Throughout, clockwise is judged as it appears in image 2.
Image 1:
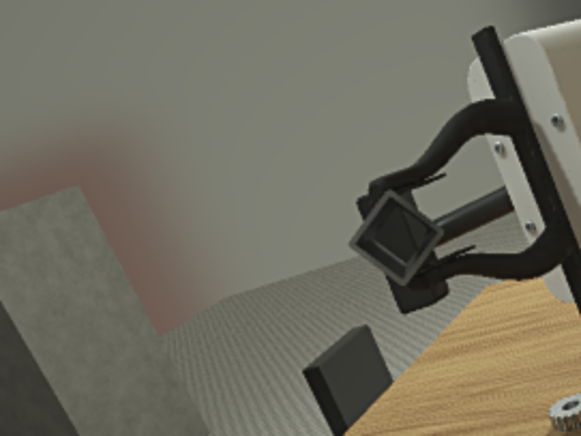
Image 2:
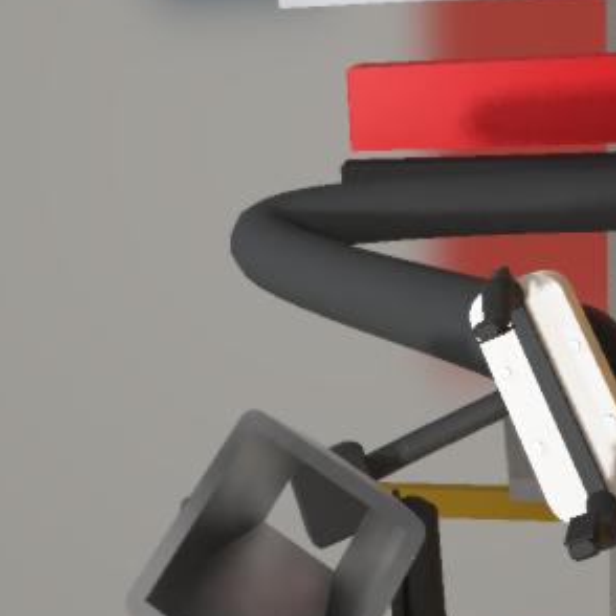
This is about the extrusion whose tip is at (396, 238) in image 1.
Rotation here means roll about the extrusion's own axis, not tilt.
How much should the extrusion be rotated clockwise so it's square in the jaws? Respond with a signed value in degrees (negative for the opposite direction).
-31
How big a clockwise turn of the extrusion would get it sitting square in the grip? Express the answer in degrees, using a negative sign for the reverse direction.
-31
